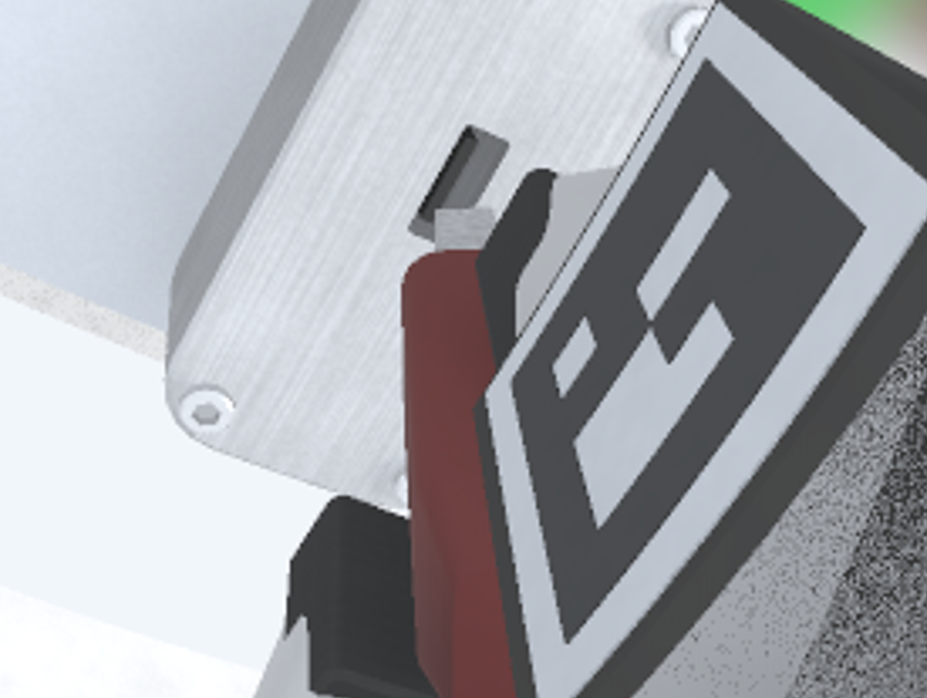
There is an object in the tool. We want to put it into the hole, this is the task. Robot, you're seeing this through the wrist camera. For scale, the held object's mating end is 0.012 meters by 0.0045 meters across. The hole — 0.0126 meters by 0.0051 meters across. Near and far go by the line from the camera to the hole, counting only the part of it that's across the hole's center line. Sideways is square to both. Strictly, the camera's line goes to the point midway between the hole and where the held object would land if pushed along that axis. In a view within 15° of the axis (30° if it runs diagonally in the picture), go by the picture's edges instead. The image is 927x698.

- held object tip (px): x=464, y=277
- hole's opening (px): x=458, y=187
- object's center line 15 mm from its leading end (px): x=481, y=378
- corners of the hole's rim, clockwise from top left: x=467, y=122, x=512, y=143, x=450, y=249, x=405, y=231
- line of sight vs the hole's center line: 26°
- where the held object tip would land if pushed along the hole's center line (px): x=416, y=159
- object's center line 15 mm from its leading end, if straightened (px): x=505, y=380

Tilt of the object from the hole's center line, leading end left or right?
right

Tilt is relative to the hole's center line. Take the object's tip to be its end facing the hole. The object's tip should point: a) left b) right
a

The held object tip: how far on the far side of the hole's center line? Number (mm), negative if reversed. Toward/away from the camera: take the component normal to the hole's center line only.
-4.6

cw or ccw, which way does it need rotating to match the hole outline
cw

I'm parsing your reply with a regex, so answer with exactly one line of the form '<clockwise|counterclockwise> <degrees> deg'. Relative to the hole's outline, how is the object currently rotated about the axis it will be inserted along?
counterclockwise 29 deg

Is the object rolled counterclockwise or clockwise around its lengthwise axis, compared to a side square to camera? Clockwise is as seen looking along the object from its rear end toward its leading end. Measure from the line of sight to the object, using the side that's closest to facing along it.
clockwise

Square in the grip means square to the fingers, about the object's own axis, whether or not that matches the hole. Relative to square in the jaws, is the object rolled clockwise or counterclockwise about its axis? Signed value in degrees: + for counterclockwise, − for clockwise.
28

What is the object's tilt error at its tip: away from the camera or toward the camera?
The tip is off by 3° away from the camera.
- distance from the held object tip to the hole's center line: 5.3 mm
